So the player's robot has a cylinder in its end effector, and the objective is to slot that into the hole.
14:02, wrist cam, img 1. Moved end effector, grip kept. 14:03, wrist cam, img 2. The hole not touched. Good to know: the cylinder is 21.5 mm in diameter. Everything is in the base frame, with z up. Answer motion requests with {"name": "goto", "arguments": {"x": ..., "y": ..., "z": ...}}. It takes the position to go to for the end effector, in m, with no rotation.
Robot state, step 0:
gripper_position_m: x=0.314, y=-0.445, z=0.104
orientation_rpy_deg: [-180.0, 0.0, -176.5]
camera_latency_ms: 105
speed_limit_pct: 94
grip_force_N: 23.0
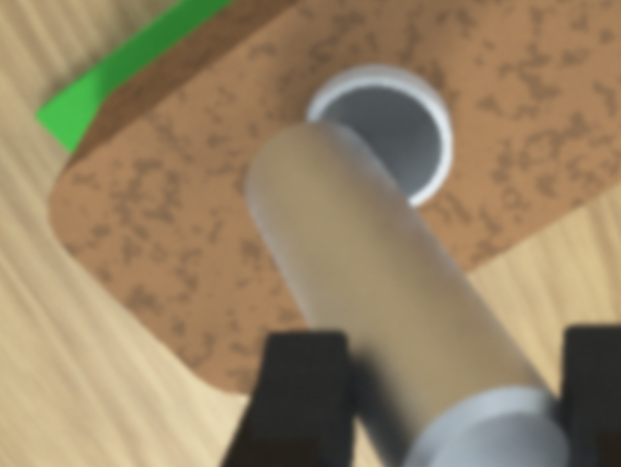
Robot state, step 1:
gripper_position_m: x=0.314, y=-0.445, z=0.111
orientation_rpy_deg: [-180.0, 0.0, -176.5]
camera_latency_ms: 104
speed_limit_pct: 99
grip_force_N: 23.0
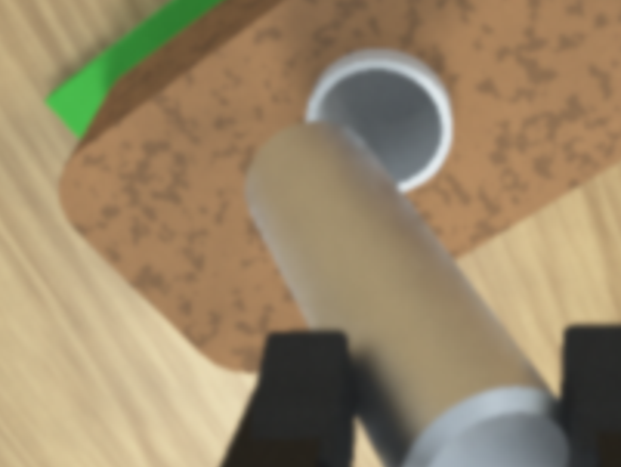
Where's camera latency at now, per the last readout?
104 ms
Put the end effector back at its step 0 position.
{"name": "goto", "arguments": {"x": 0.314, "y": -0.445, "z": 0.104}}
